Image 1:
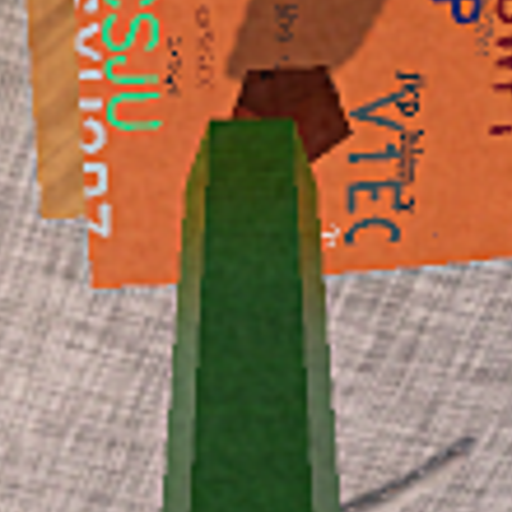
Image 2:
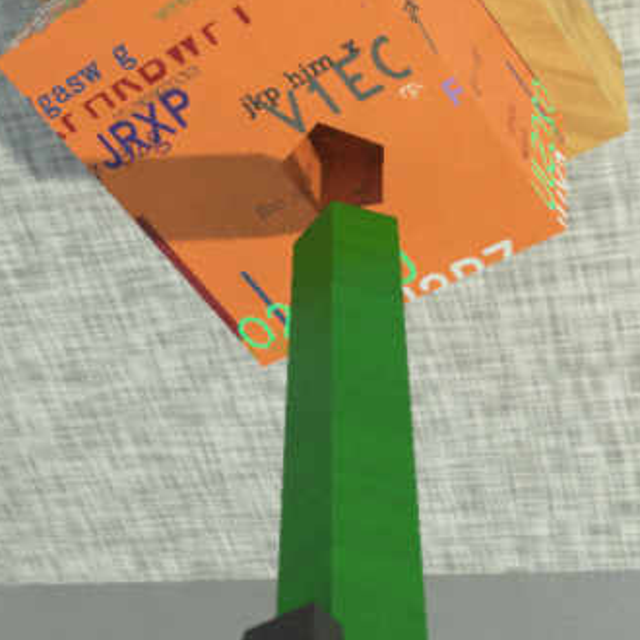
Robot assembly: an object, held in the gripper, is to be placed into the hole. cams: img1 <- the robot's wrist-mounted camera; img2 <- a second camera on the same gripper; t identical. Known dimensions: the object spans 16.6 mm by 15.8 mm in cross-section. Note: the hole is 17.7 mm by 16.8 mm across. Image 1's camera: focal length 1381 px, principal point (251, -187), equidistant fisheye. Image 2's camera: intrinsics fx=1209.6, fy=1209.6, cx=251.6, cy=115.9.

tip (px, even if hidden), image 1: (251, 161)
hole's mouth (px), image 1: (287, 119)
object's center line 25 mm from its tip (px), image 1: (251, 283)
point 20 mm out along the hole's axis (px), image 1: (311, 189)
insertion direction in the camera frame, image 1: [-0.12, -0.22, 0.97]
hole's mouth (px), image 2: (336, 170)
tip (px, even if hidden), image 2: (350, 239)
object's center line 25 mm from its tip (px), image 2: (352, 354)
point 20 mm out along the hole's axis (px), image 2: (315, 245)
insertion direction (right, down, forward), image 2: [0.21, -0.50, 0.84]
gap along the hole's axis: 0.011 m
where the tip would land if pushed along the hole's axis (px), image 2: (359, 198)
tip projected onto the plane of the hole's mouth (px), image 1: (241, 123)
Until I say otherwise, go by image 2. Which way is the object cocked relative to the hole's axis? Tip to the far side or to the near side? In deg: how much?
0.3° to the near side
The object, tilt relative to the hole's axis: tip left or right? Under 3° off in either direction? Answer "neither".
left
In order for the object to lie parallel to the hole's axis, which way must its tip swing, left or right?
right
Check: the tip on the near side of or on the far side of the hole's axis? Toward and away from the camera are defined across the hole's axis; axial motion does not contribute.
far side
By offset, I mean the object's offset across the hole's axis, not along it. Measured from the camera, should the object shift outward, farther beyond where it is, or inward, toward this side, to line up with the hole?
Inward
